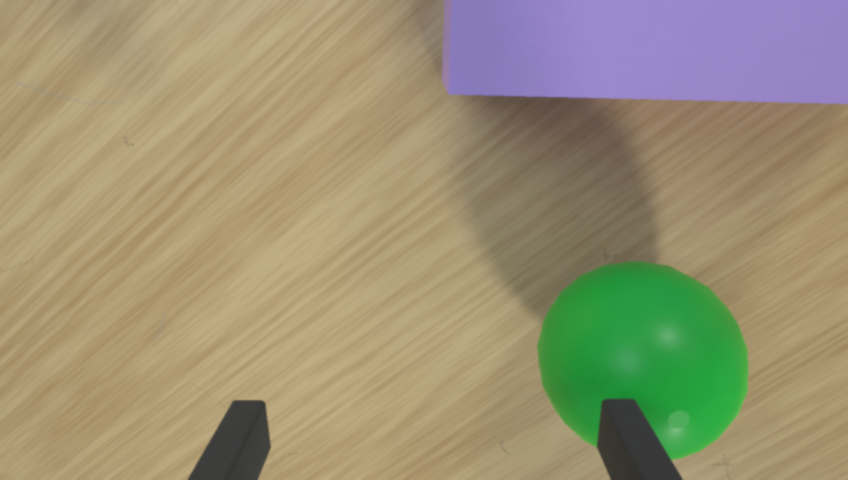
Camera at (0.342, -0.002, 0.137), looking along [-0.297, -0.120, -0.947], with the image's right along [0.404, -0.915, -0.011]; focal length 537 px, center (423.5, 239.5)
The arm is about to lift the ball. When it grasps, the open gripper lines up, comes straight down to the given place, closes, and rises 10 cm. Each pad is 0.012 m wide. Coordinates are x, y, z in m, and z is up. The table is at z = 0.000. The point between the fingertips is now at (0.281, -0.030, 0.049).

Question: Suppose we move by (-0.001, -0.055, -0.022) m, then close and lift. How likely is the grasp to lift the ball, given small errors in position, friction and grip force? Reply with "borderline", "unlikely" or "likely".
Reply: unlikely
